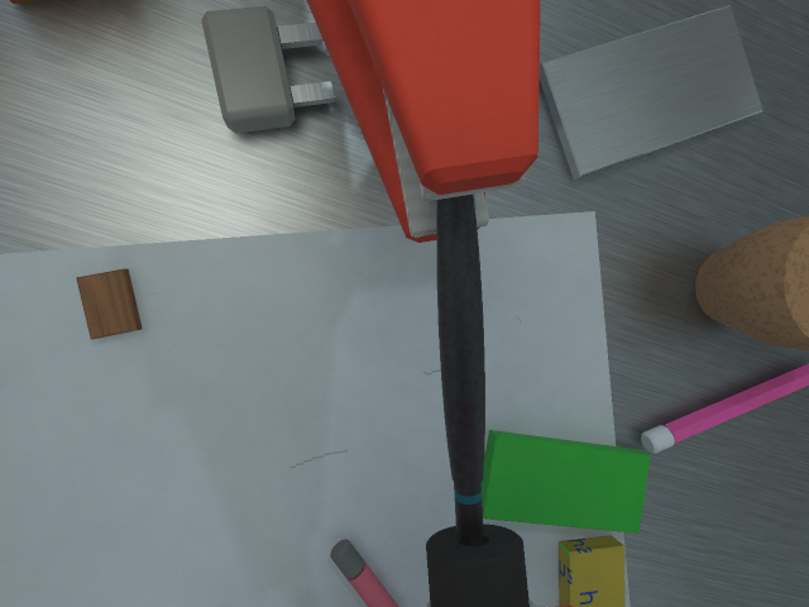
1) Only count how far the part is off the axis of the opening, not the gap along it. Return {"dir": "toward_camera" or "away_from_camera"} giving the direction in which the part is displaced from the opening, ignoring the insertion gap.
{"dir": "toward_camera"}
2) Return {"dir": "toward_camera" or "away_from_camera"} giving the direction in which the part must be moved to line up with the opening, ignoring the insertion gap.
{"dir": "away_from_camera"}
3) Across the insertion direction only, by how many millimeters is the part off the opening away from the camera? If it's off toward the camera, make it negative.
-1.3 mm
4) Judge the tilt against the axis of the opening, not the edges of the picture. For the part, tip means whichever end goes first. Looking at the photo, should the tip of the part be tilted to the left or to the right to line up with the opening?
To the right.
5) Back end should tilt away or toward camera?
away
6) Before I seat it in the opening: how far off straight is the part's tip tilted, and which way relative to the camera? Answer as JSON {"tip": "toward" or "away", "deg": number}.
{"tip": "away", "deg": 16}
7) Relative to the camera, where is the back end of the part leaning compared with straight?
Toward the camera
